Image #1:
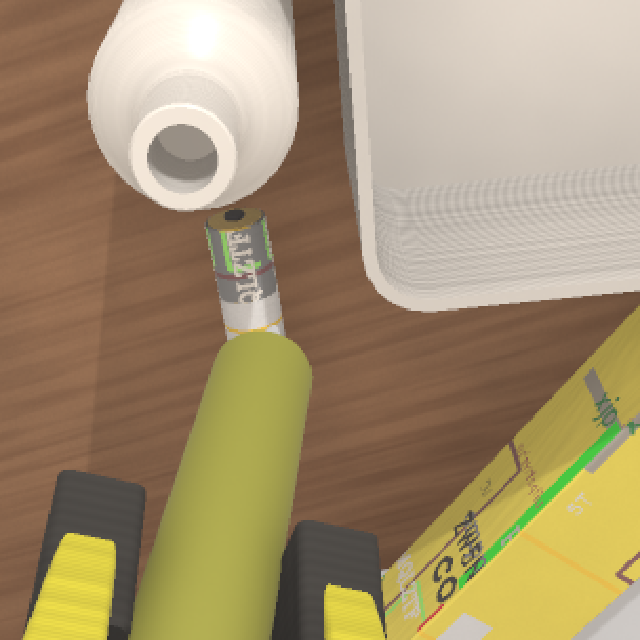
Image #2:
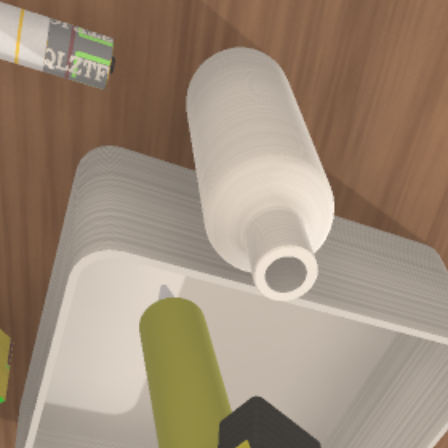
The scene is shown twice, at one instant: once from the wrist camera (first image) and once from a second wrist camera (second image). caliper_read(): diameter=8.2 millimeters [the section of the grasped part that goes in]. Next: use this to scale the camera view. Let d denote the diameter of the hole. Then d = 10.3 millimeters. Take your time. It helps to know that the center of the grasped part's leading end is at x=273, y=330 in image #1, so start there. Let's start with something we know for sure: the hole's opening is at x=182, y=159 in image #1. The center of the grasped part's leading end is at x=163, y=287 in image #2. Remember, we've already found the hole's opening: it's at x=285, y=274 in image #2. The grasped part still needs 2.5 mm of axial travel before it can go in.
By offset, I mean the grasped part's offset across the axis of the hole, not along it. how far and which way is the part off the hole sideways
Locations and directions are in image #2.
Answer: 29.0 mm left
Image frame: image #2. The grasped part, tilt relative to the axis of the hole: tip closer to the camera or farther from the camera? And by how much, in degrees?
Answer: Farther, 4°
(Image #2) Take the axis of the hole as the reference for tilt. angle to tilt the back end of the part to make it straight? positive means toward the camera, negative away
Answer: -4°
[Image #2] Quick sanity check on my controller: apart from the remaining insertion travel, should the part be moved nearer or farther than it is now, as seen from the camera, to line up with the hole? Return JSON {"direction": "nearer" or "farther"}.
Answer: {"direction": "farther"}
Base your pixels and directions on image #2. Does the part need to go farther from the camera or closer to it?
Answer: Farther from the camera, by 4.4 mm.
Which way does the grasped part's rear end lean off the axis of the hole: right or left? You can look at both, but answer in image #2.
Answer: Right
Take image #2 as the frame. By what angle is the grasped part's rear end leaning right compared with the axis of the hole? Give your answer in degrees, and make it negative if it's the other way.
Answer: 5
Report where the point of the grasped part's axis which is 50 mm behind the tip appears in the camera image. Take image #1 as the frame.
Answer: x=231, y=501
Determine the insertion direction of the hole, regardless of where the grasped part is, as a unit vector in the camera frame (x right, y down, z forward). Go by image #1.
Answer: [0.00, -0.58, 0.82]
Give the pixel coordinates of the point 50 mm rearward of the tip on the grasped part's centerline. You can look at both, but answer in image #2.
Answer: x=195, y=427
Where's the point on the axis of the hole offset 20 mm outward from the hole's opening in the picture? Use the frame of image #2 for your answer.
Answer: x=300, y=326
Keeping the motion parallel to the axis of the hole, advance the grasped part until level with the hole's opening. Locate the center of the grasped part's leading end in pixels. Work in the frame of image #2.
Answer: x=163, y=281
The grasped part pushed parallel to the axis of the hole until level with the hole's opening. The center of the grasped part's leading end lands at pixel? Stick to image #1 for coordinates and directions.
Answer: x=273, y=322
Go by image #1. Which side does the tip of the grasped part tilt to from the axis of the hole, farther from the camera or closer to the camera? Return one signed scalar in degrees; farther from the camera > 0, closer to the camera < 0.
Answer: 1
